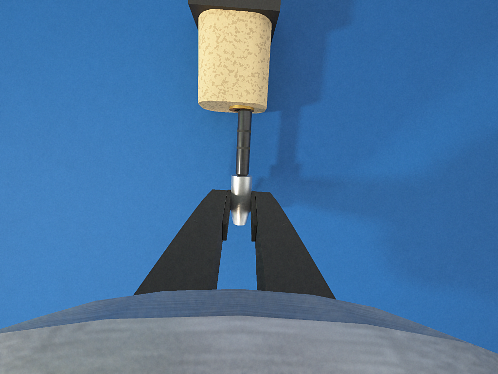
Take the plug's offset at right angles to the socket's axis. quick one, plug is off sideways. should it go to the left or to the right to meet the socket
to the left
